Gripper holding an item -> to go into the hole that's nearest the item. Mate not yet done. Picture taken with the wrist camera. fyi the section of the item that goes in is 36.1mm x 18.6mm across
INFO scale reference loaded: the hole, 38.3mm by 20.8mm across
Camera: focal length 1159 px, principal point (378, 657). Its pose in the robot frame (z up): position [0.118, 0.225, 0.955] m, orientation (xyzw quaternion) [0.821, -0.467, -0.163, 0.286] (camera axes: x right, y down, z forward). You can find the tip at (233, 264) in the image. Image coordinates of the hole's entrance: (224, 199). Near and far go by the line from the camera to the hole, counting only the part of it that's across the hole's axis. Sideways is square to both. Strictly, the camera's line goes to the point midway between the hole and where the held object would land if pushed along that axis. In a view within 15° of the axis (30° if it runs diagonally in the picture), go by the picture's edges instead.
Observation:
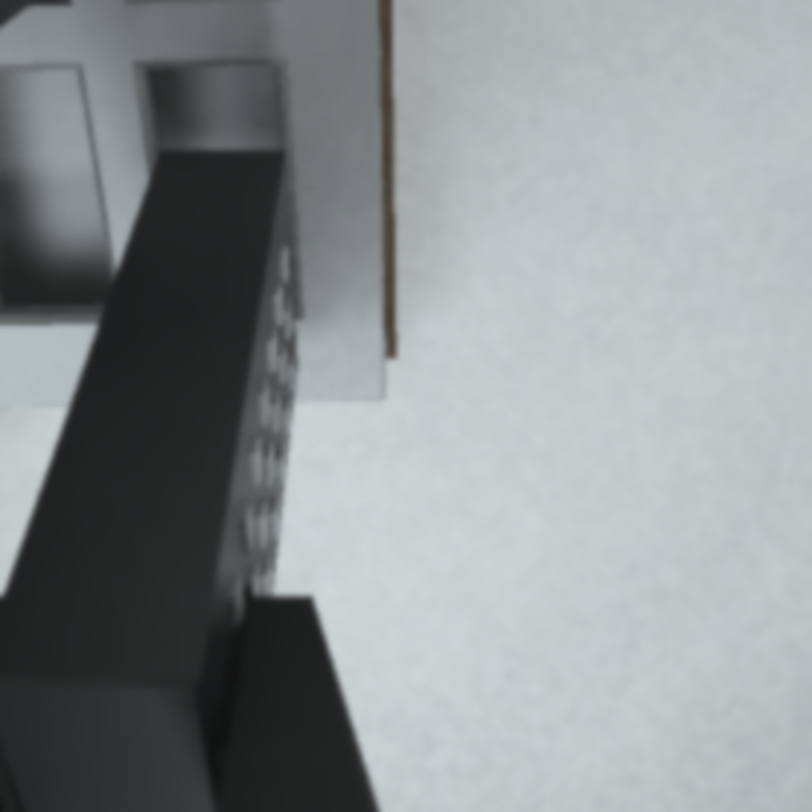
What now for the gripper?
Tilt the item's back end 7° to the near side, pivoting on its tip. Move the item 4.4 mm left and 6.1 mm to the near side. Then slide it straight in.
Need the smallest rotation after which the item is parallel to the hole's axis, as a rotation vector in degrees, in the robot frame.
[-3, 6, 0]
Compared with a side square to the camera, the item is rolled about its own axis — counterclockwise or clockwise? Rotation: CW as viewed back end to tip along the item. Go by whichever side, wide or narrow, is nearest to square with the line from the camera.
Counterclockwise
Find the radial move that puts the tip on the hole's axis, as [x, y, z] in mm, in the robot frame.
[5.2, 5.4, 0.0]
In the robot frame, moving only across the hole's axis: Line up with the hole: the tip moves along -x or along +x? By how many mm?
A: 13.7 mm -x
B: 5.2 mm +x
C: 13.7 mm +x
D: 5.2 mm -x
B
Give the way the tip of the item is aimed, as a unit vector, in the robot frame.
[0.11, 0.05, -0.99]
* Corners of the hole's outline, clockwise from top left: (141, 70), (279, 66), (296, 312), (175, 315)
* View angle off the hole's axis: 18°
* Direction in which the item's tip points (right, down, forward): [0.01, -0.71, 0.70]
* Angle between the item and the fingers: 5°
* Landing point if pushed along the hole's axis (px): (239, 244)
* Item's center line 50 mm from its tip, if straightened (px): (194, 406)
